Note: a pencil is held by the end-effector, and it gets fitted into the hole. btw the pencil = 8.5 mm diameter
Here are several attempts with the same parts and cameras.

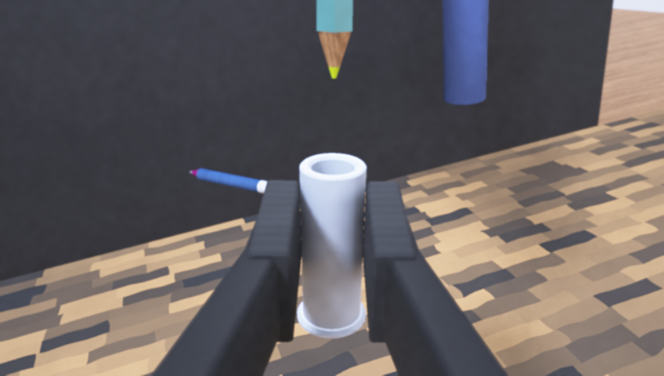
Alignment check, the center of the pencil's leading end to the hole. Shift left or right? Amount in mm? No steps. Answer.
0.0 mm
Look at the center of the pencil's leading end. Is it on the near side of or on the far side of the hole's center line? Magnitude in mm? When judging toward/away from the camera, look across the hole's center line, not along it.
far side, 0.6 mm
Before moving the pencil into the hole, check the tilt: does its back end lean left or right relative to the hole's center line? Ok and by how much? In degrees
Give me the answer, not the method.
0°
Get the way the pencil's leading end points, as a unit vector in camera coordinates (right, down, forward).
[-0.01, 0.91, 0.42]
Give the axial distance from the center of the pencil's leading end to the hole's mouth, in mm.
20.6 mm

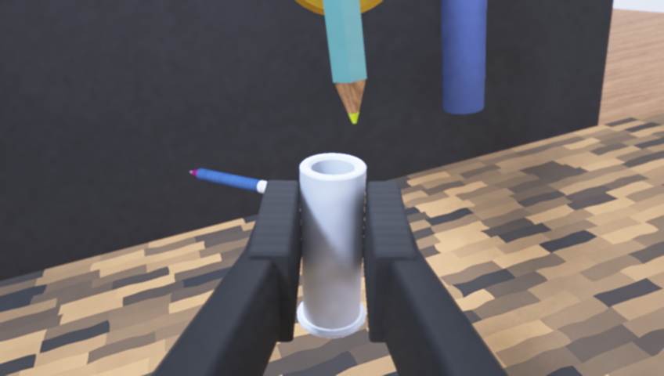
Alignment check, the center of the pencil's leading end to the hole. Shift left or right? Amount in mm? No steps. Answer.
left, 4.8 mm
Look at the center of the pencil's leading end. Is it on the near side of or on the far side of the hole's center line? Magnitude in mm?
far side, 0.3 mm
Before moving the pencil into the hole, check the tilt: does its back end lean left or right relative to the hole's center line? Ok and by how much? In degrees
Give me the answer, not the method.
left, 8°
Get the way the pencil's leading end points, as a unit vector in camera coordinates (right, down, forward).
[0.12, 0.90, 0.42]
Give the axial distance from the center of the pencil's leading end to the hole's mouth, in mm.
10.5 mm

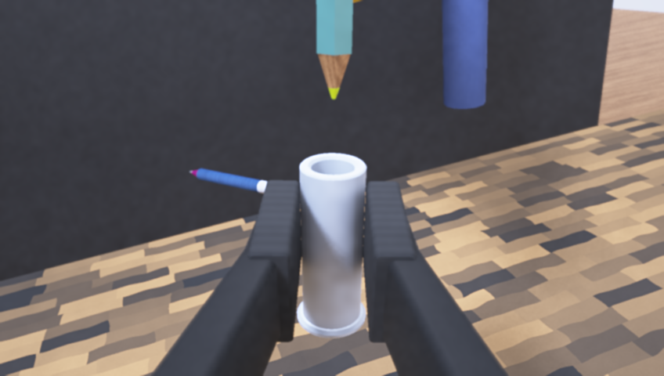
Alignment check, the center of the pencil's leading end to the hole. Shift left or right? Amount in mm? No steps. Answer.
0.0 mm
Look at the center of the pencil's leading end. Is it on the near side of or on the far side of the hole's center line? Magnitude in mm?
0.0 mm
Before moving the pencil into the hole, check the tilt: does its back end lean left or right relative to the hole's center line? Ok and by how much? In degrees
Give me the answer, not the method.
0°
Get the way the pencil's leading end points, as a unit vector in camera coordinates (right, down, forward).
[-0.01, 0.91, 0.42]
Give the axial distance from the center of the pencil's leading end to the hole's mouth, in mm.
16.2 mm

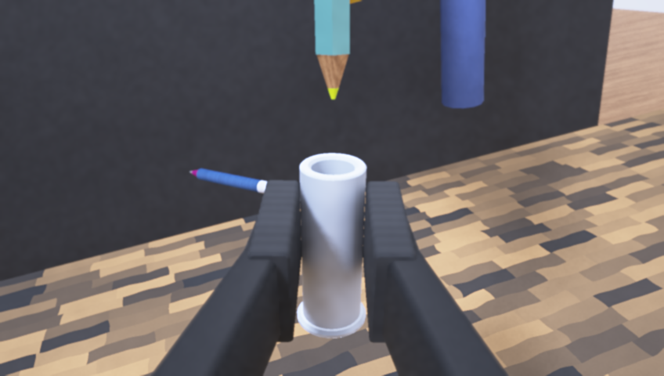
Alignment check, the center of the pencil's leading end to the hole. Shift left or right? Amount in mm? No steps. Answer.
right, 0.1 mm
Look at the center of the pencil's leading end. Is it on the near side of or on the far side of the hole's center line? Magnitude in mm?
far side, 2.8 mm
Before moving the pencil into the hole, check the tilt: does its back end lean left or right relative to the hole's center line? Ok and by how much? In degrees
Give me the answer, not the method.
left, 1°
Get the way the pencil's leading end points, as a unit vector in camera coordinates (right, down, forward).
[0.01, 0.93, 0.37]
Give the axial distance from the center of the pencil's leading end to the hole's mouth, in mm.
15.3 mm

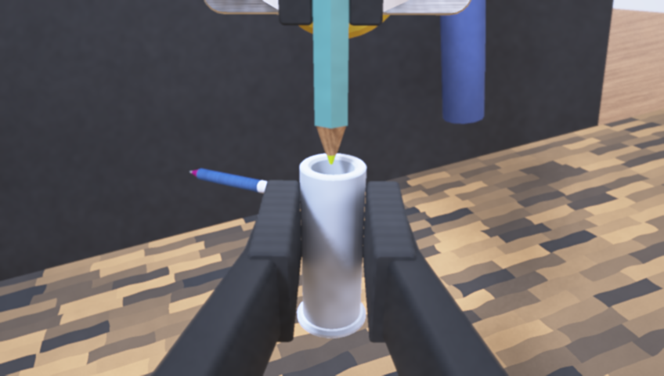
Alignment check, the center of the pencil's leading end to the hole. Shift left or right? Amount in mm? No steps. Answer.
right, 0.4 mm
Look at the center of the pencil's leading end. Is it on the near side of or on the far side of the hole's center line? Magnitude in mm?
far side, 0.3 mm
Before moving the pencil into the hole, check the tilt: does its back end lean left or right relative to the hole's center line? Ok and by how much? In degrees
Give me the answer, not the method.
left, 1°
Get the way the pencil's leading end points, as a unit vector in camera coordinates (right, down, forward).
[0.00, 0.91, 0.42]
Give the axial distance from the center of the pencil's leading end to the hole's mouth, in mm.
0.2 mm

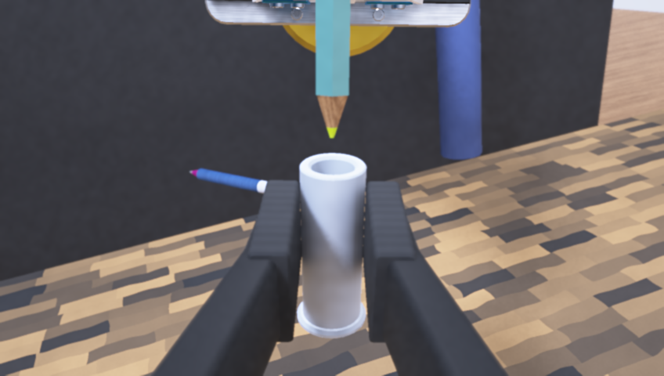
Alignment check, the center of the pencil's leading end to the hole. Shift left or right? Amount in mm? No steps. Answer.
right, 0.3 mm
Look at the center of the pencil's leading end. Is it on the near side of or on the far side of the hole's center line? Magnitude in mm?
far side, 1.5 mm
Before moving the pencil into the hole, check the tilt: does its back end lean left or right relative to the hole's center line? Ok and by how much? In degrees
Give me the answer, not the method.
0°
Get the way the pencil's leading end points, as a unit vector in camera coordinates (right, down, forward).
[-0.01, 0.95, 0.32]
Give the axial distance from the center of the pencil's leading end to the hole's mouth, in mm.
6.4 mm

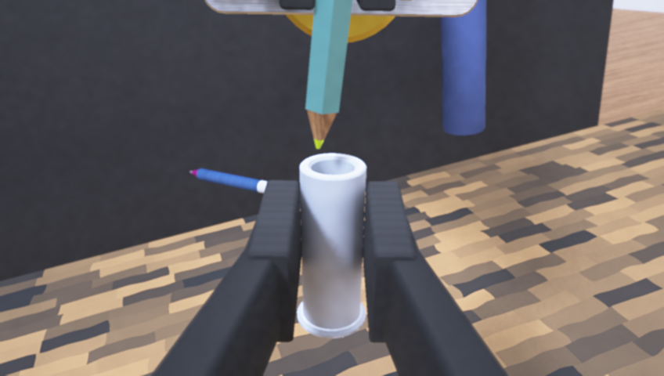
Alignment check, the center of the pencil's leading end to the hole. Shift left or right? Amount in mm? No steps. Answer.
right, 3.6 mm
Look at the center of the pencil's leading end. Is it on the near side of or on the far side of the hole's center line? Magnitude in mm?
far side, 0.3 mm
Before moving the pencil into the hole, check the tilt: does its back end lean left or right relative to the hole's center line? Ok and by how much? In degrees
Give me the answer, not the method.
right, 6°
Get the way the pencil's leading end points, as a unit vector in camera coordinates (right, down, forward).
[-0.12, 0.86, 0.50]
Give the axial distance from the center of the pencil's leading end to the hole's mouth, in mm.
4.2 mm
